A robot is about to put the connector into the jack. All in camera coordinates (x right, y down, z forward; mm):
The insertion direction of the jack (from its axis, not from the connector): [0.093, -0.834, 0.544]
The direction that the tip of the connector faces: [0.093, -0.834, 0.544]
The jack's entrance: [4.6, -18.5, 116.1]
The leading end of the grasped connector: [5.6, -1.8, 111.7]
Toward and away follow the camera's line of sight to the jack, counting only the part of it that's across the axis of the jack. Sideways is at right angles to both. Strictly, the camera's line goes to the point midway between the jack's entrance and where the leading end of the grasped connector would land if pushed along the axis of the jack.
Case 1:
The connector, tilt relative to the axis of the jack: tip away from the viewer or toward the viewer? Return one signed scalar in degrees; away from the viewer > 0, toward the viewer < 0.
0

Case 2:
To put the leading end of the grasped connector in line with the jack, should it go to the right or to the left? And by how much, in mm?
left, 3 mm

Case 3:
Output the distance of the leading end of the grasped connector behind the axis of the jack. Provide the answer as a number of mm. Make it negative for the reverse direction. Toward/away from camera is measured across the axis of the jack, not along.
5
